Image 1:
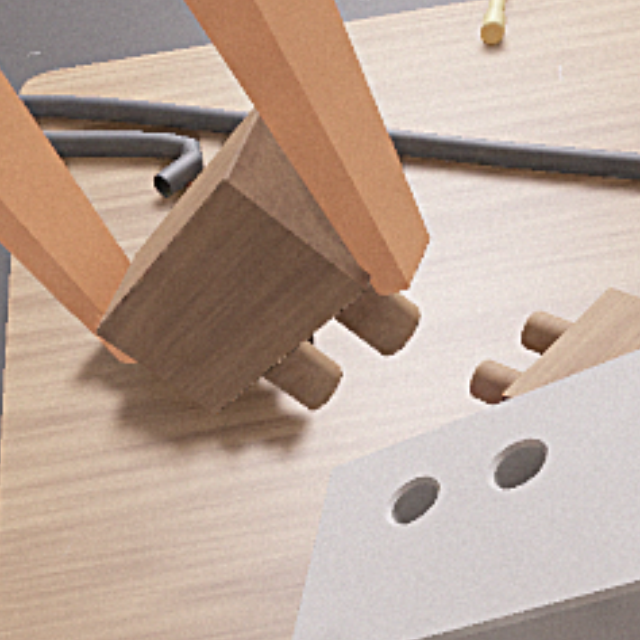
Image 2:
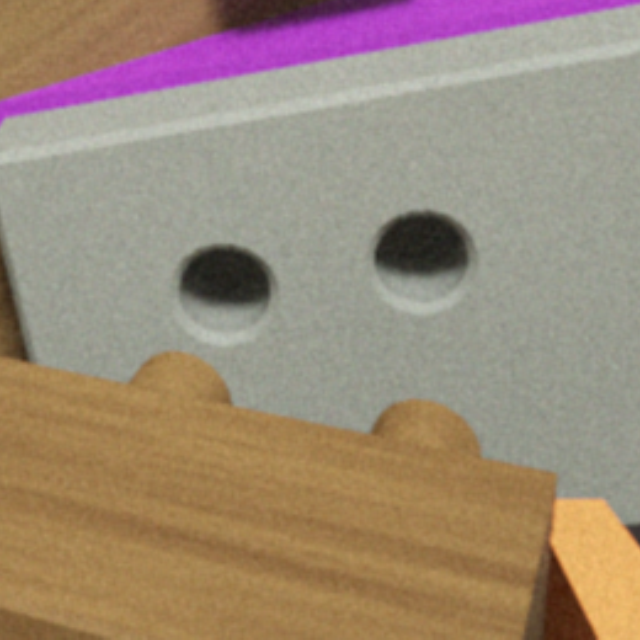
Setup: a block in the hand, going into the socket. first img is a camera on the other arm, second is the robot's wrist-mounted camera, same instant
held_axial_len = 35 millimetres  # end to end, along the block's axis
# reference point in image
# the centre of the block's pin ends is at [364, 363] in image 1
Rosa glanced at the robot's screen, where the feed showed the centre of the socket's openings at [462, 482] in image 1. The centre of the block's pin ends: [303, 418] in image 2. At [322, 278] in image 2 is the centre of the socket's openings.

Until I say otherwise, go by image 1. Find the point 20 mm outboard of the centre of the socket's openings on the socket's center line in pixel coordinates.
[400, 397]

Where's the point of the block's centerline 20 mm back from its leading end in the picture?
[258, 284]

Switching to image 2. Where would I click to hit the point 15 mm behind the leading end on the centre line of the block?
[237, 538]

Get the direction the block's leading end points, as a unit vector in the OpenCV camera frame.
[0.35, -0.27, 0.90]

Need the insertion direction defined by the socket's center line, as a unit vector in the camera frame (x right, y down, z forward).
[0.05, -0.22, 0.97]

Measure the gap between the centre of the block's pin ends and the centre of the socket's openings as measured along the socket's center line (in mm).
27.6

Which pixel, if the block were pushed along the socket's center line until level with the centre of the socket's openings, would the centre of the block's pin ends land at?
[300, 274]

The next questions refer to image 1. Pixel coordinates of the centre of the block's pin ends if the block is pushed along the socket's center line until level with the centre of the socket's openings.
[452, 483]

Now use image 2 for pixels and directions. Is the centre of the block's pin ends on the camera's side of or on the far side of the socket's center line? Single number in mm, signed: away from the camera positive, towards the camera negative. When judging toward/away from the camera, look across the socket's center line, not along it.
-0.5

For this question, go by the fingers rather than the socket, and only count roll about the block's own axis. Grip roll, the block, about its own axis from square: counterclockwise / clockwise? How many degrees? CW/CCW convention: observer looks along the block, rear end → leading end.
1 degree counterclockwise

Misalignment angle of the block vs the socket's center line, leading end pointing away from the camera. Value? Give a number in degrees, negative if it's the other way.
-3

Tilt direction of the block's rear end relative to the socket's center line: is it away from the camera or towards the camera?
Away

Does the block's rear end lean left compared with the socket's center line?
Yes

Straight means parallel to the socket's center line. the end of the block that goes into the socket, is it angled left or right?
right

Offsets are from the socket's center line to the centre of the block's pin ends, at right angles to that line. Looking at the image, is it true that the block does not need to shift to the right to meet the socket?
No

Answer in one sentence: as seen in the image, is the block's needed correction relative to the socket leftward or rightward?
Its needed correction is rightward.

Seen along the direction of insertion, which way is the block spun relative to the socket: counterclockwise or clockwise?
It's spun clockwise.
